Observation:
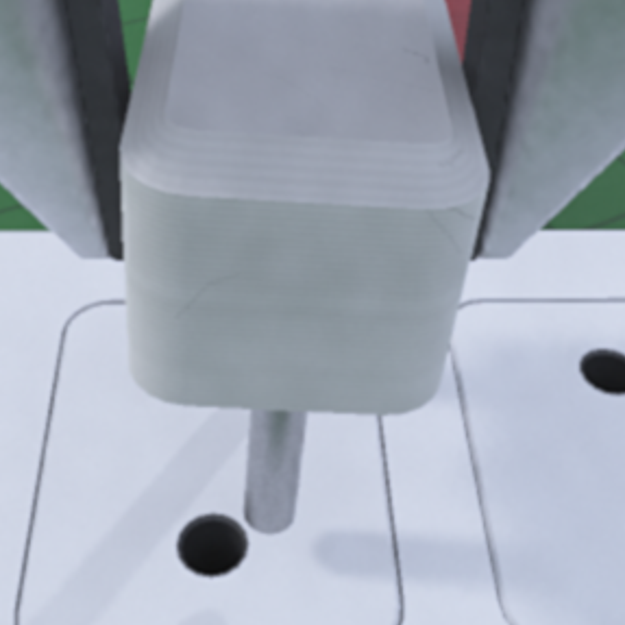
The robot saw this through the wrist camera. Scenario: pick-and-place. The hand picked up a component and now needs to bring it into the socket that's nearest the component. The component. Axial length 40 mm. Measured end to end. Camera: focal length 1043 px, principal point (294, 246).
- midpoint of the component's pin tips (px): (270, 429)
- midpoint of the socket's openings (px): (214, 453)
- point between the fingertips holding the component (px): (294, 237)
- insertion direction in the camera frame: [-0.03, 0.73, 0.68]
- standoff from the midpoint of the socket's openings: 3.6 mm
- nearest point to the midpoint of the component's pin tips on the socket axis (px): (213, 429)
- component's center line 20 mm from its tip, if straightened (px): (274, 271)
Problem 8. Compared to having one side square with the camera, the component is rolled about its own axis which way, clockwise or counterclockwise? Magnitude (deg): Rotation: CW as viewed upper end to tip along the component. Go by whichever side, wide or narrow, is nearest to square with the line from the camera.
counterclockwise, 3°
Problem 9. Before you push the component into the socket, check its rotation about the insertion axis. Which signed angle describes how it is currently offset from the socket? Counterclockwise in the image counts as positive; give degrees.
-2°
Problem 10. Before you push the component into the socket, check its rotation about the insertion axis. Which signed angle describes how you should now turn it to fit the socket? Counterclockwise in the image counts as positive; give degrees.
+2°
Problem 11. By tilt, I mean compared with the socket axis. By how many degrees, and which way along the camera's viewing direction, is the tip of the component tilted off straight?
4° toward the camera
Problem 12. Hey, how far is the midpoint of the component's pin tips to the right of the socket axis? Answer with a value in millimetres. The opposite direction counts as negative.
5.1
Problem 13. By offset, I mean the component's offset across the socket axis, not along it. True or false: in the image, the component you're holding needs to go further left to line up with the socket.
True
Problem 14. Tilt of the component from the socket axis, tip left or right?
left
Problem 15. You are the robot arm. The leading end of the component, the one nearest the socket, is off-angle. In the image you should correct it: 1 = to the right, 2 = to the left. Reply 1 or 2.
1
